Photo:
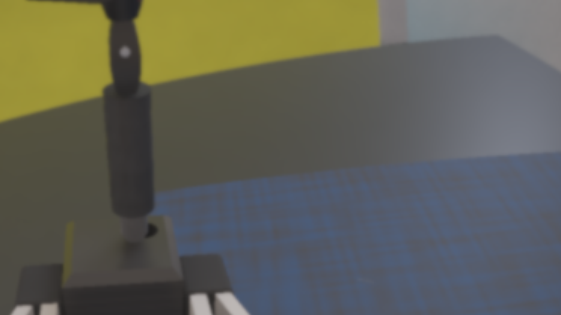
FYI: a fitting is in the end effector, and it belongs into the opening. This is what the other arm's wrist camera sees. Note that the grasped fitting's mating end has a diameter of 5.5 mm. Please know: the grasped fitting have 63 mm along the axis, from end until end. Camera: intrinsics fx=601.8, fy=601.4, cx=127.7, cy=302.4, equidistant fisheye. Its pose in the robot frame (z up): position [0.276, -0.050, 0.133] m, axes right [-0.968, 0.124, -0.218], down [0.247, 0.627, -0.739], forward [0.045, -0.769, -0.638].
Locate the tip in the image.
[134, 237]

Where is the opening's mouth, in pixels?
[143, 230]

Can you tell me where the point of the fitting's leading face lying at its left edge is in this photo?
[125, 237]

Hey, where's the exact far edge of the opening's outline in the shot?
[142, 222]

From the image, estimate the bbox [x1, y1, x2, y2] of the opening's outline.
[128, 222, 158, 238]

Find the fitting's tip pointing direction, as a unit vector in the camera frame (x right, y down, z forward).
[0.05, 0.72, 0.69]

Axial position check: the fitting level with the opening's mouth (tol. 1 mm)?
Yes

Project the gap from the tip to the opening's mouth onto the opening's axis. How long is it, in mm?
0.3 mm

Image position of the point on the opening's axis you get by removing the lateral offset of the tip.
[143, 229]

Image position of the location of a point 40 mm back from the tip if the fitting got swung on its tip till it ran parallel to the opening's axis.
[125, 46]

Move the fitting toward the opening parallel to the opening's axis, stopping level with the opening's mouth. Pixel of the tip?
[134, 238]

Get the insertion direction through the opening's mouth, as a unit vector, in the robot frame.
[0.18, 0.00, -0.98]

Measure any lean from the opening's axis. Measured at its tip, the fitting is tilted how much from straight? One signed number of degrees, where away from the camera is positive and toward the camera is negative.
+4°

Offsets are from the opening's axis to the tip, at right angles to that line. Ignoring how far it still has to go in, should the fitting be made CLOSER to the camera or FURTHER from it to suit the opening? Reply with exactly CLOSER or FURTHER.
FURTHER

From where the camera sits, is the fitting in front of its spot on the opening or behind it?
in front

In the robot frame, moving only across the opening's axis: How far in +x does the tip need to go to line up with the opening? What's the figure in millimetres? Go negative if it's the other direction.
-2.1

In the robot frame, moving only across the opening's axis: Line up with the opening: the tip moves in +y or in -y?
-y

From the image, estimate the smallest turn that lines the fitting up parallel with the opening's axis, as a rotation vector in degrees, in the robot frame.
[4, -1, 1]
